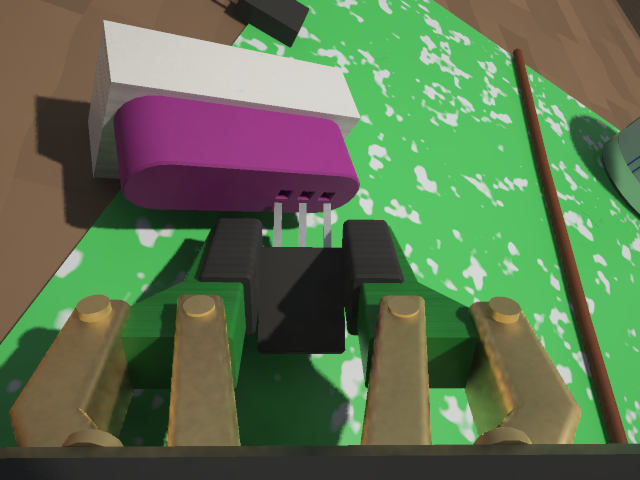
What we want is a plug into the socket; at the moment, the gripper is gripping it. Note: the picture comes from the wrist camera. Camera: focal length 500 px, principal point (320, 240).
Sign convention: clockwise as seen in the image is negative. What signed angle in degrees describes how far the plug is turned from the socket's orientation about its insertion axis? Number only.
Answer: 27
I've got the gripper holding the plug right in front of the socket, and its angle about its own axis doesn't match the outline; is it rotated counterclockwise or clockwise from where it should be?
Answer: It's rotated 27° counterclockwise from where it should be.
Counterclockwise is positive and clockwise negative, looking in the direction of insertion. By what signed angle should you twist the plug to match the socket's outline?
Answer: -27°
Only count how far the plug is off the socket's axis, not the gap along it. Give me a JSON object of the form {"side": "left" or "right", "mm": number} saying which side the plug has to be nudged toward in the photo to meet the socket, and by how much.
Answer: {"side": "right", "mm": 1}
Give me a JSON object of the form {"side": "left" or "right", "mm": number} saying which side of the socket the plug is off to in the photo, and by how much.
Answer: {"side": "left", "mm": 1}
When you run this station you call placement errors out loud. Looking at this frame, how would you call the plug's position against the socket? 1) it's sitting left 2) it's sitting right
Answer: 1
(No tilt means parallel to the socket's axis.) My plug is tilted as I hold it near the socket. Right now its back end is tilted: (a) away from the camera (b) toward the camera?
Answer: a
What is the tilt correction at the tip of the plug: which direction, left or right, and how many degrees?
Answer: Left, 16°
